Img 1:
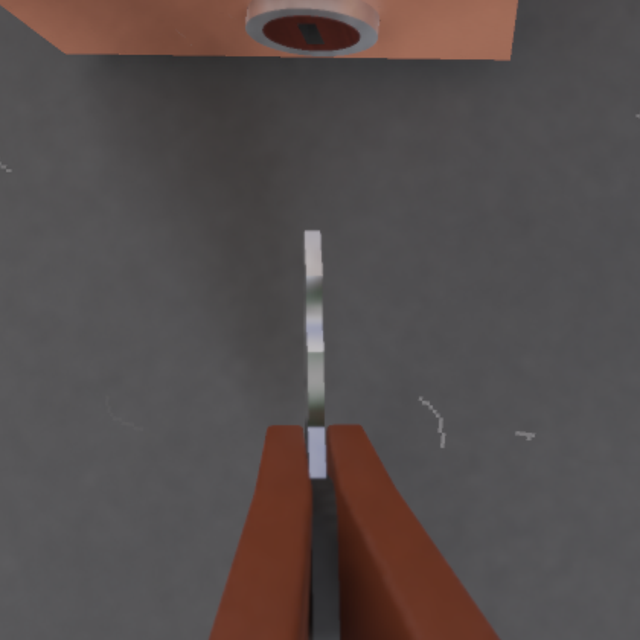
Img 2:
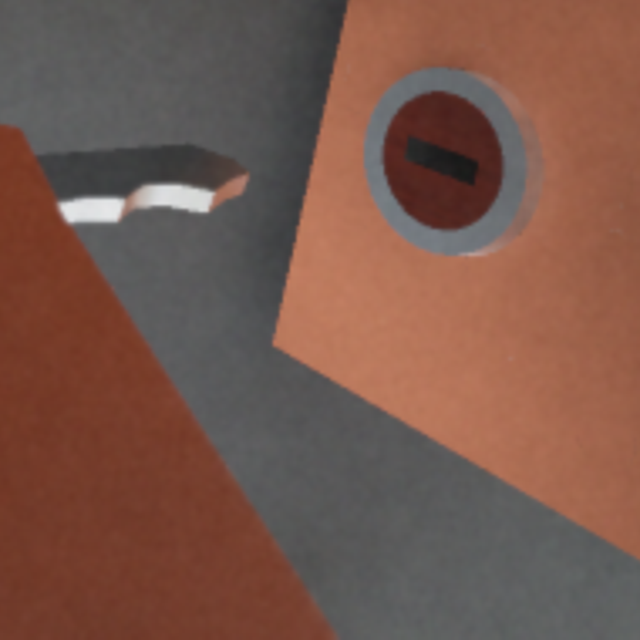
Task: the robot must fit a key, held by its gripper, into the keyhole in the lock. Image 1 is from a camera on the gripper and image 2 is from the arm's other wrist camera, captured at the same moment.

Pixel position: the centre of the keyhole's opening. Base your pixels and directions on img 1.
[311, 34]
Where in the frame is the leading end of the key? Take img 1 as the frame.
[311, 232]
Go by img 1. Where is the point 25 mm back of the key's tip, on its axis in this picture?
[314, 415]
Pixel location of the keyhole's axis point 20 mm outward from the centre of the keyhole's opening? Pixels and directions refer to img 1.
[297, 174]
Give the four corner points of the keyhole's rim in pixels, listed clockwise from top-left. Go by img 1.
[296, 23], [315, 23], [325, 44], [307, 44]
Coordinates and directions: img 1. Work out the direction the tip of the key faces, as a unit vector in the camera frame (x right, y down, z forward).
[-0.01, -1.00, 0.08]
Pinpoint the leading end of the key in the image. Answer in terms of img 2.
[237, 175]
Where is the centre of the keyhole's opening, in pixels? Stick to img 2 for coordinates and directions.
[440, 160]
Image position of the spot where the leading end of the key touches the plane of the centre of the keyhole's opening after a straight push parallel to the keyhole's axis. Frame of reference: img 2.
[436, 188]
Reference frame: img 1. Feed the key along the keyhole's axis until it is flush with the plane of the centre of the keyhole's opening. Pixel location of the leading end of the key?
[330, 33]
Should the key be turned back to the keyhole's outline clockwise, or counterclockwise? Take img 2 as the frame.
counterclockwise
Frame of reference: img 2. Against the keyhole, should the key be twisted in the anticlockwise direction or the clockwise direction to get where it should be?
anticlockwise
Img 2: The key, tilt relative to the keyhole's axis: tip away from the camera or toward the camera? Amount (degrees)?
2° toward
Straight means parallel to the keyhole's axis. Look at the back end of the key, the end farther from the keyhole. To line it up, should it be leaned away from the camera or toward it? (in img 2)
Toward it
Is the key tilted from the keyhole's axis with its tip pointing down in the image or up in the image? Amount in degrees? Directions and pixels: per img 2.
6° up
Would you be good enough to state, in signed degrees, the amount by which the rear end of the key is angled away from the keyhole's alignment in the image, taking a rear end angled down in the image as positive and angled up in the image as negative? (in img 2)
+6°
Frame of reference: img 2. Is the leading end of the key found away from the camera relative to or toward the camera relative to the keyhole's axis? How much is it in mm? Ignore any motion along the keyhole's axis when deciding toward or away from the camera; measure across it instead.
0.5 mm away
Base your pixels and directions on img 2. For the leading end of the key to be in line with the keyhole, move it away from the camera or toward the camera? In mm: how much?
0.5 mm toward
